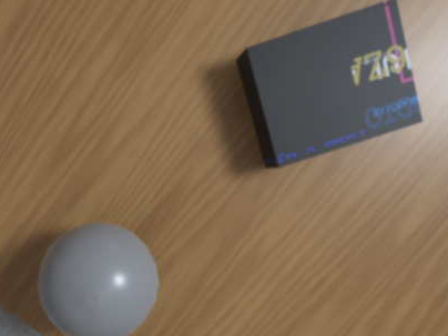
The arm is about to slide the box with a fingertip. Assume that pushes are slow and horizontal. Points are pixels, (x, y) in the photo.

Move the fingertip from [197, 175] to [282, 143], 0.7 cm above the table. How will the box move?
It slides, and turns counterclockwise by about 10° (seen from above).
